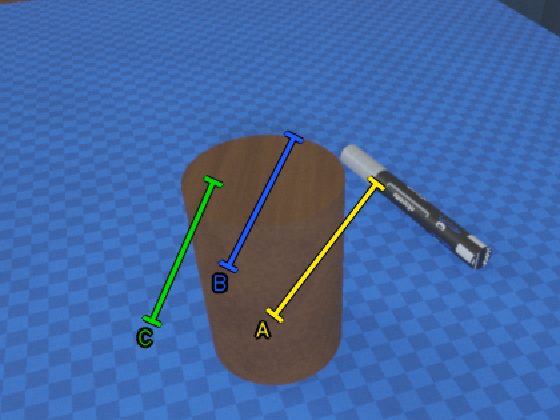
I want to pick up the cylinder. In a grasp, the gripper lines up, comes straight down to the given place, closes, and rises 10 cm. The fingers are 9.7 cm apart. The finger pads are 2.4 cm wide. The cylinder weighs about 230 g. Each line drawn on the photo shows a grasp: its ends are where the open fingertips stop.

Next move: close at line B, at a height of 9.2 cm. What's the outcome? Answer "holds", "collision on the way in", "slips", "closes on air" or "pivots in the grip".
holds
